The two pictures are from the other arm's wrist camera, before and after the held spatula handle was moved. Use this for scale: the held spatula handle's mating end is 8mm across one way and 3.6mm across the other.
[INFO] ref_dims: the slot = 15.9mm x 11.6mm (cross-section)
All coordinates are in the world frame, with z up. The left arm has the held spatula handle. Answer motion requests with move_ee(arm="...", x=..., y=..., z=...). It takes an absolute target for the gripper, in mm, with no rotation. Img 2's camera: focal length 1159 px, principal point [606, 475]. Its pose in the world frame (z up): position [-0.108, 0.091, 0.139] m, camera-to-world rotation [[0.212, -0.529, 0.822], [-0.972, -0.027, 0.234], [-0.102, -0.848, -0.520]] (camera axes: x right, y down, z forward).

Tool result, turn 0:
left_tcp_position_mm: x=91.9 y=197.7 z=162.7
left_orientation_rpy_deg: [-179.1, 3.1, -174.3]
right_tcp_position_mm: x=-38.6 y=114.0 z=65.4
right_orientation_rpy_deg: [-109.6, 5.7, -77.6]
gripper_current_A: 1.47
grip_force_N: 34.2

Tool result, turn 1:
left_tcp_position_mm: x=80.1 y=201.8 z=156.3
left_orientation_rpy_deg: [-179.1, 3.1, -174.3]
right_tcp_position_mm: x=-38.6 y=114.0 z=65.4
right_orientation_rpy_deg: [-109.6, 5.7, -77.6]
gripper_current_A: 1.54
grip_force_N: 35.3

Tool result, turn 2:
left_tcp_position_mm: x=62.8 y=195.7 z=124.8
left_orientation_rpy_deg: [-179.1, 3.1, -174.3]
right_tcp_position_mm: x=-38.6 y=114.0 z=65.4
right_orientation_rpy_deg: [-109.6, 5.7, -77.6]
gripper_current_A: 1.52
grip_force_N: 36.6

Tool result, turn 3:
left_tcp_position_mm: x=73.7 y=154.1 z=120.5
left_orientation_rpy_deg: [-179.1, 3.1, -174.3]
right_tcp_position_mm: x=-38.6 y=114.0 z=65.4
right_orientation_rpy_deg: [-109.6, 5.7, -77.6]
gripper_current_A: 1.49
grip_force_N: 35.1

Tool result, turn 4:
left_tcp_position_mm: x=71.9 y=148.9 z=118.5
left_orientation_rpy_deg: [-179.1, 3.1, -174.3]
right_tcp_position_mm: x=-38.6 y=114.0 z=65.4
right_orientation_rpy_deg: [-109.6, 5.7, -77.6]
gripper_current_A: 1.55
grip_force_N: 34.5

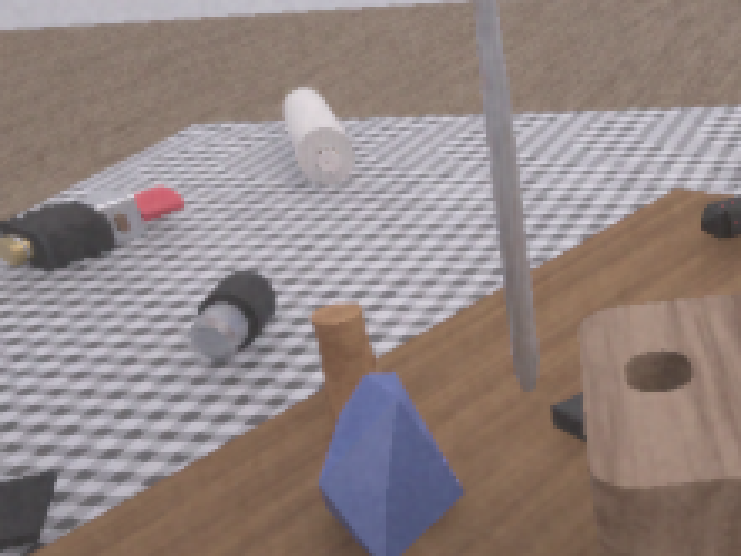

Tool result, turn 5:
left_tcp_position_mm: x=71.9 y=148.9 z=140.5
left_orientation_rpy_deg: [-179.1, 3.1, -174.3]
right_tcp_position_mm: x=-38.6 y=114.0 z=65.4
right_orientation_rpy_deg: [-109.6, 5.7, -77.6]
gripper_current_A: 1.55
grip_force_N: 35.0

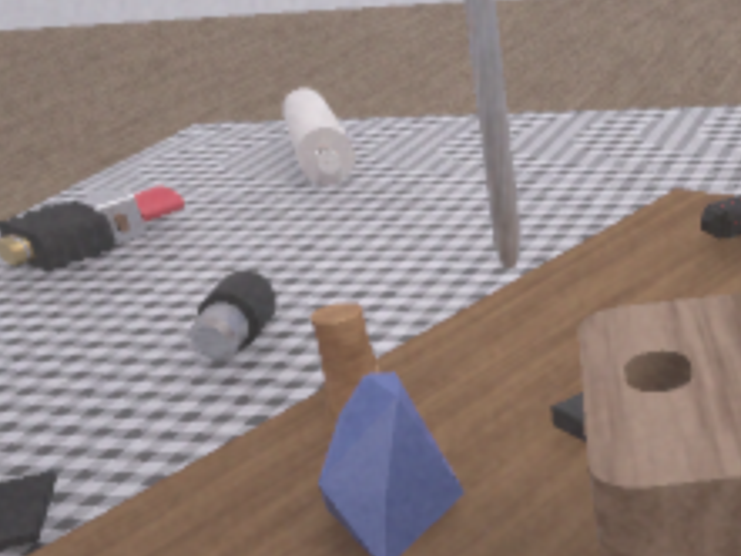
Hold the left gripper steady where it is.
move_ee(arm="left", x=71.9, y=148.9, z=140.5)
